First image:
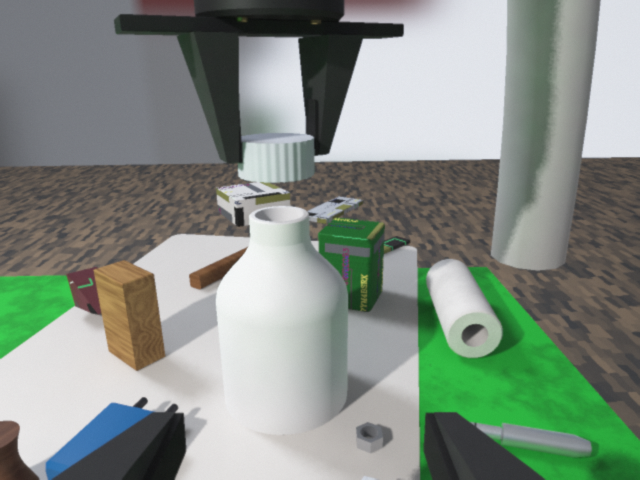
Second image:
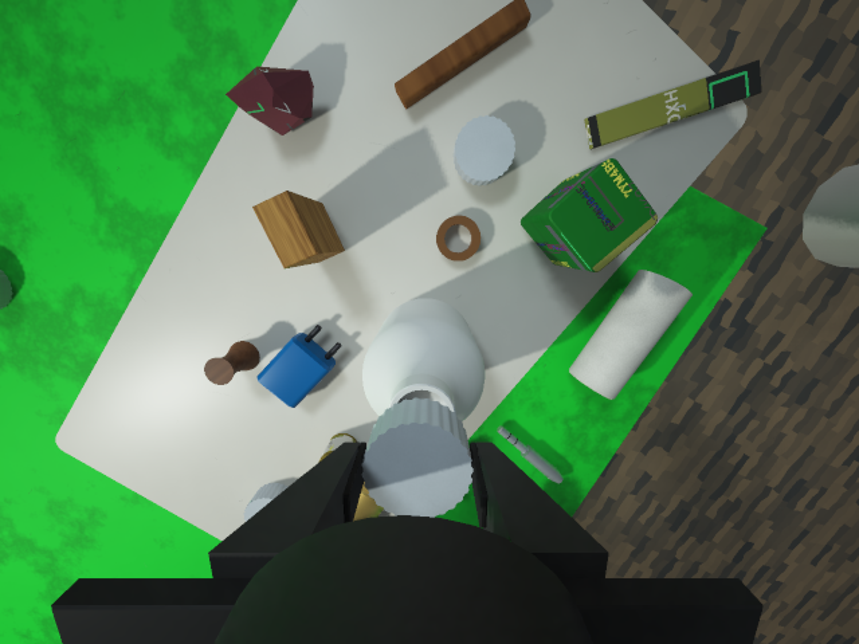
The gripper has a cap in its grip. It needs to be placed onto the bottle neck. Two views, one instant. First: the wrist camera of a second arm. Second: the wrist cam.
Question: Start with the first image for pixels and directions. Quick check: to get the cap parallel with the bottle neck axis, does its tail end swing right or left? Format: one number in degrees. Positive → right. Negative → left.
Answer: -0.1

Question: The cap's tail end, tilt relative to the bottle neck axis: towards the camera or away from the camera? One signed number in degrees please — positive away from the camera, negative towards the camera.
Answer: 0.3

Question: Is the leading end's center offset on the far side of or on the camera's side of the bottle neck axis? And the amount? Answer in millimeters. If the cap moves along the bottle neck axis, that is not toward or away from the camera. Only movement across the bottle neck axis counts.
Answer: 0.1 mm to the camera's side
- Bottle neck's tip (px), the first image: [279, 214]
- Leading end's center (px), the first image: [276, 174]
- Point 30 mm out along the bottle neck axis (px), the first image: [276, 155]
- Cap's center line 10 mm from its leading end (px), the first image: [275, 154]
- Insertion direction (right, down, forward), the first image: [0.01, 0.94, 0.34]
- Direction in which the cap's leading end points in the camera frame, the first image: [0.01, 0.94, 0.34]
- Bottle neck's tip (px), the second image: [421, 415]
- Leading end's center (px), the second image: [418, 442]
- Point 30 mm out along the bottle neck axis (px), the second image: [419, 457]
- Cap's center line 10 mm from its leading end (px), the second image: [418, 458]
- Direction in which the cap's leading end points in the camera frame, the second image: [0.00, -0.23, 0.97]
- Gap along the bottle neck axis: 20.8 mm
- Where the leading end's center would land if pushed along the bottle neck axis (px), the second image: [420, 415]
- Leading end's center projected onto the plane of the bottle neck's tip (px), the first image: [278, 214]
